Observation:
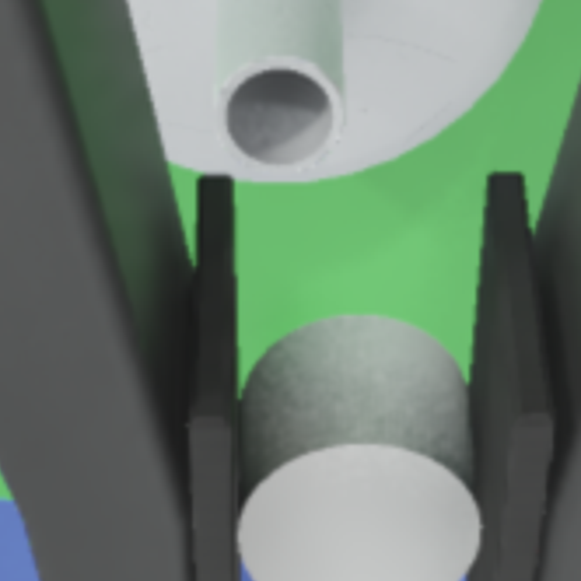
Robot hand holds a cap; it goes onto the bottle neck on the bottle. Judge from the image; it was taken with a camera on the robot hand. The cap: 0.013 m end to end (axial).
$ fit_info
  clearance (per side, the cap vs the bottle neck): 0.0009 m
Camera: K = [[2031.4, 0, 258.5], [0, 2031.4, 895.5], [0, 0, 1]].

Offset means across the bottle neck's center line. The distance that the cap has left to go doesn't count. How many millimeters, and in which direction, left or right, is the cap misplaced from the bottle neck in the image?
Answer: 5 mm, right
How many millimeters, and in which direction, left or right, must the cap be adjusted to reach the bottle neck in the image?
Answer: 5 mm, left
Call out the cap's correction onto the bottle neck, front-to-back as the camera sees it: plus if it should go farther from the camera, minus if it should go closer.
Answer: -1 mm
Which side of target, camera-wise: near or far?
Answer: Far.
